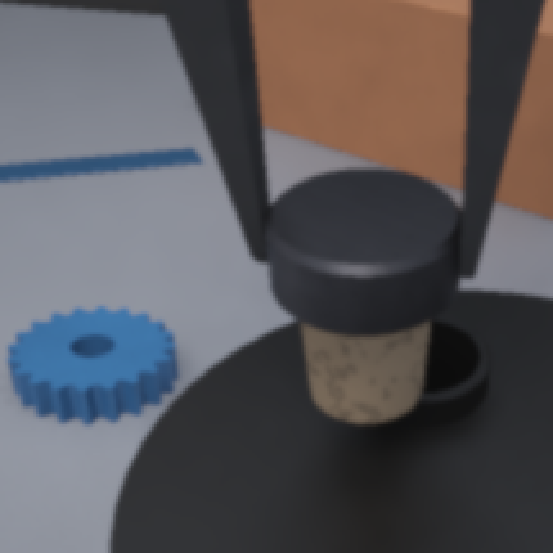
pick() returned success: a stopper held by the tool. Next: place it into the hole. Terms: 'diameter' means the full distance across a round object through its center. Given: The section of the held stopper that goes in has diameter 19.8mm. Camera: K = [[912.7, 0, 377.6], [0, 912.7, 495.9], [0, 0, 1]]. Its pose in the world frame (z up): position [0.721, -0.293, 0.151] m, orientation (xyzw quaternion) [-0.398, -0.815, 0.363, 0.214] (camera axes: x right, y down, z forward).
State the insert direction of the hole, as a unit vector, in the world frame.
[-0.15, 0.00, -0.99]
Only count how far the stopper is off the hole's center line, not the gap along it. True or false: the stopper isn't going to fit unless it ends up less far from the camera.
False
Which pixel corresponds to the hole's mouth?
x=420, y=355
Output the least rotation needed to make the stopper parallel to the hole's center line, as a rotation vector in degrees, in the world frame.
[1, 1, 0]
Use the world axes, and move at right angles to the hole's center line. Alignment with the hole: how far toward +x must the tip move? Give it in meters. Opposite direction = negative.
-0.0150
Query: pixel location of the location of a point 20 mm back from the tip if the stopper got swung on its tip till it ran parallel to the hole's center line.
x=361, y=279
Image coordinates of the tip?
x=366, y=385
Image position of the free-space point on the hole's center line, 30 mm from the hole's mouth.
x=422, y=195
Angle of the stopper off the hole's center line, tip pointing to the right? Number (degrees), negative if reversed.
-2
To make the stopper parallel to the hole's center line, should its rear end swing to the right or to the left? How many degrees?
2° left
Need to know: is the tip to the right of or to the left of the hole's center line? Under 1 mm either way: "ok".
Left
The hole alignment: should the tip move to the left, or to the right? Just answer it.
Right
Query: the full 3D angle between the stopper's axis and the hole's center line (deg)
2
